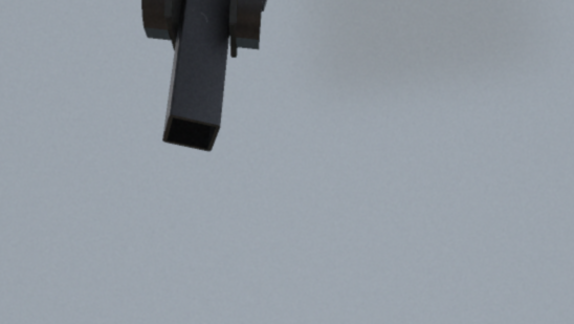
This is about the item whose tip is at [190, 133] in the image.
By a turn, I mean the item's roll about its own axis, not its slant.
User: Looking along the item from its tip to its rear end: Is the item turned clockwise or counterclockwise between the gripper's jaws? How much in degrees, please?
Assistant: Clockwise, 12°
